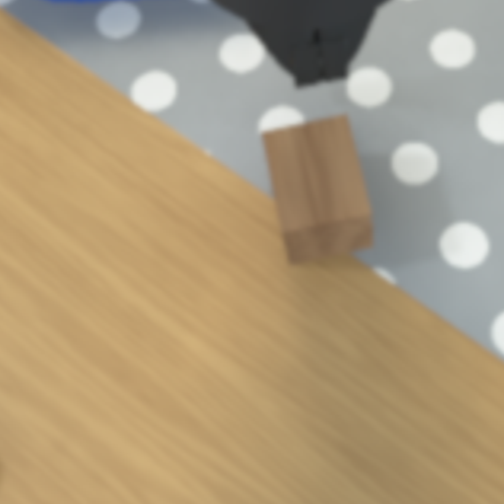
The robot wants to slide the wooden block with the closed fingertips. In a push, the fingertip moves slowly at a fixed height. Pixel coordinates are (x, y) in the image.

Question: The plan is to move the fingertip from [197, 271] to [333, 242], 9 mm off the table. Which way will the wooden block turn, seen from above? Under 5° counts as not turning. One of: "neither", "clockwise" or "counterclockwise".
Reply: counterclockwise
